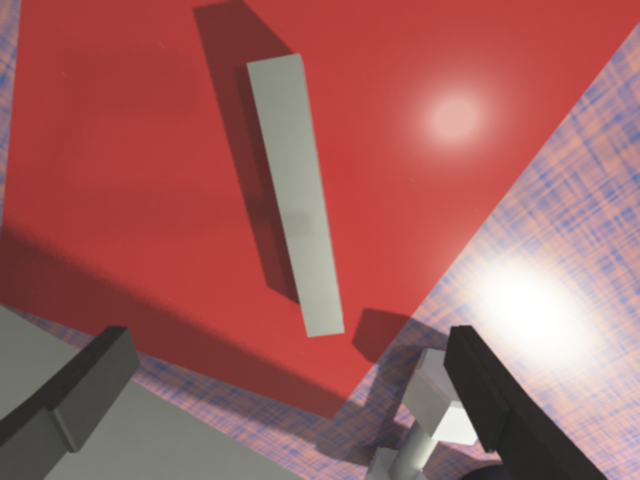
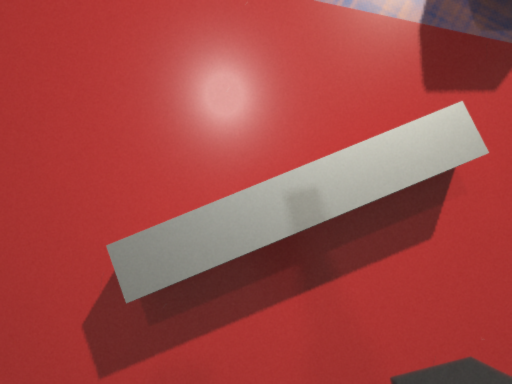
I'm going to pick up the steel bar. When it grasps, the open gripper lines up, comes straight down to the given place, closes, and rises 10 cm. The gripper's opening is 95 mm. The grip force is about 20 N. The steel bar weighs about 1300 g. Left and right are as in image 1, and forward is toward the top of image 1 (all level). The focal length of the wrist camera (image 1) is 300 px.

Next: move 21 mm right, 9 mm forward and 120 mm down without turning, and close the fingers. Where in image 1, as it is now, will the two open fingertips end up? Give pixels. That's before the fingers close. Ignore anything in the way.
(267, 204) and (410, 203)

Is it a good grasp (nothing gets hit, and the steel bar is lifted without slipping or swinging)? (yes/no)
yes
